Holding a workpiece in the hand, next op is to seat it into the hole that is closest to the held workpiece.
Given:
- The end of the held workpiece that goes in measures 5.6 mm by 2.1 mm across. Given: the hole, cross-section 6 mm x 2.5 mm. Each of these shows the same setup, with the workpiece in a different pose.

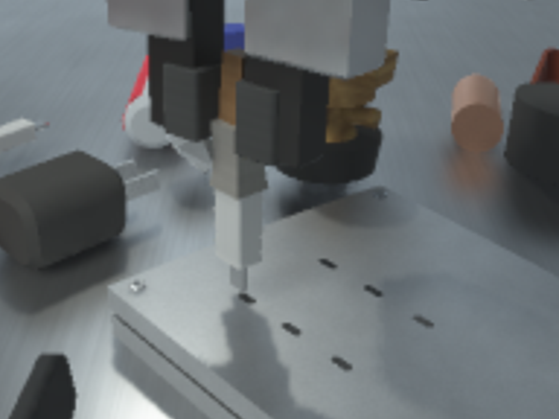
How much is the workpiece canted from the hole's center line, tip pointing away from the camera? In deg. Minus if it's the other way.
0
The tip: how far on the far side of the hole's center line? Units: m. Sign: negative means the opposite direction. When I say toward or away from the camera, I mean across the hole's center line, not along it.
0.0018
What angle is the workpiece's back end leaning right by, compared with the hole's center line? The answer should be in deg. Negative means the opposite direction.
0

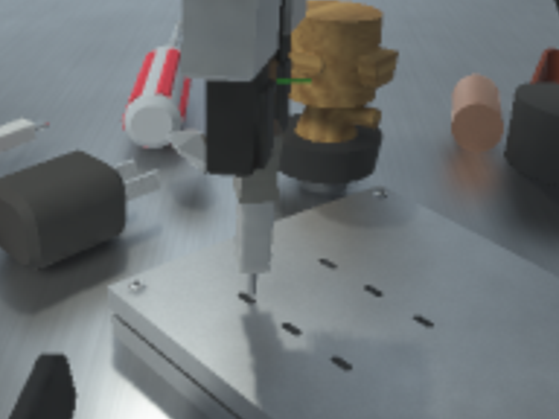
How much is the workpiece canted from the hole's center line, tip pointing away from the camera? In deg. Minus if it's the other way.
2
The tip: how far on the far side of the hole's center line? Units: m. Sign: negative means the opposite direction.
-0.0005
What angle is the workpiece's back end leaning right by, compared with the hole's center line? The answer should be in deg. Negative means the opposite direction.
2

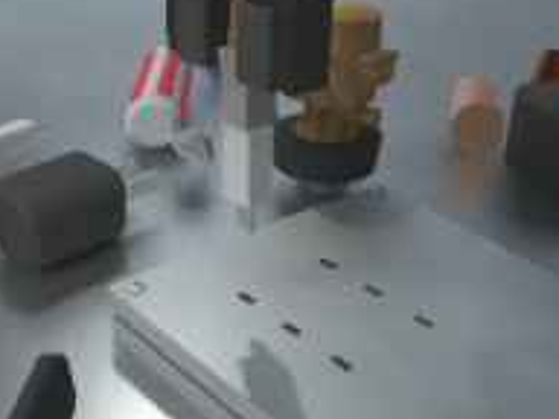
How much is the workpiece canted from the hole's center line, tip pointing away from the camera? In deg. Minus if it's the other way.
0
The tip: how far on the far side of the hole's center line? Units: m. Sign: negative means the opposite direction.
0.0000
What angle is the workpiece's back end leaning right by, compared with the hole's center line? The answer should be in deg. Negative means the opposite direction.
0

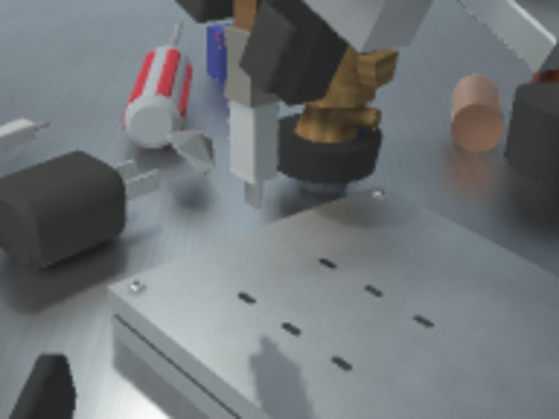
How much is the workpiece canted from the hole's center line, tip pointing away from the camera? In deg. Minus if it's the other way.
1
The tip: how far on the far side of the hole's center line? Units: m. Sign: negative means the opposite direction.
0.0047
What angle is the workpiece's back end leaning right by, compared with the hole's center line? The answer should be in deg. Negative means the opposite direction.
-1
